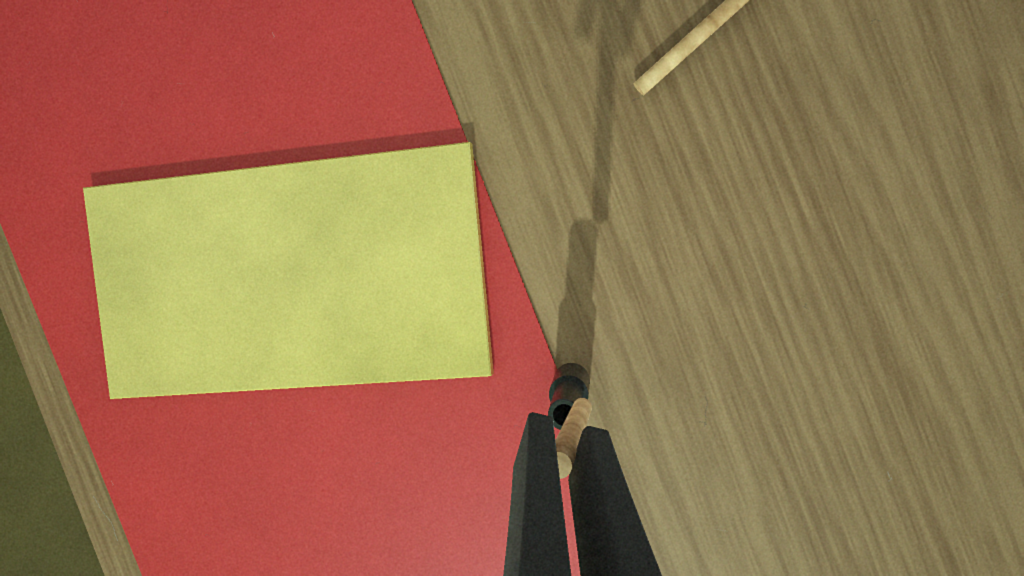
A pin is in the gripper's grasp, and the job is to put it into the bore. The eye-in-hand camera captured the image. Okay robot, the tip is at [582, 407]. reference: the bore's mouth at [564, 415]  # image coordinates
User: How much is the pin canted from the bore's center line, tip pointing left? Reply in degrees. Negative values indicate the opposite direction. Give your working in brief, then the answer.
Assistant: Tip at [582, 407]
50 mm back along its center line: [565, 448]
If it were straight, that would be at [575, 460]
The difference has a component of 12.4 px left
At about 4.08 px/mm, that's 12.4 / 4.08 = 3.0 mm
Its tail end leans asin(3.0 / 50) = 3° that way, so its tip points right
Answer: -3

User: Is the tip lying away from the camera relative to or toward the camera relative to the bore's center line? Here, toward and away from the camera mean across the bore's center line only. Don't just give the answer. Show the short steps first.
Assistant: Tip at [582, 407], bore at [564, 415]
Gap along the axis ≈ 2.1 mm
Pushed straight in, it lands at [582, 405]
Its miss has a component of 13.0 px toward the camera
Scale that way ≈ 2.97 px/mm
Offset = 13.0 / 2.97 = 4.4 mm
Answer: toward

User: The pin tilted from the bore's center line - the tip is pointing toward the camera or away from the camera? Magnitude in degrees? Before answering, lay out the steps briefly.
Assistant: Tip at [582, 407]
50 mm back along its center line: [565, 448]
If it were straight, that would be at [575, 460]
The difference has a component of 8.8 px toward the camera
At about 3.92 px/mm, that's 8.8 / 3.92 = 2.2 mm
Its tail end leans asin(2.2 / 50) = 3° that way, so its tip points away from the camera
Answer: 3° away
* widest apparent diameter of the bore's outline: 23 px
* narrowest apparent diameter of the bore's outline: 22 px
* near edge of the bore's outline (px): [565, 404]
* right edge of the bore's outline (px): [575, 417]
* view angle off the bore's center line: 16°
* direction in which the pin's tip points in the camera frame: [0.20, -0.01, 0.98]
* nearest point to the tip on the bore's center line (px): [563, 416]
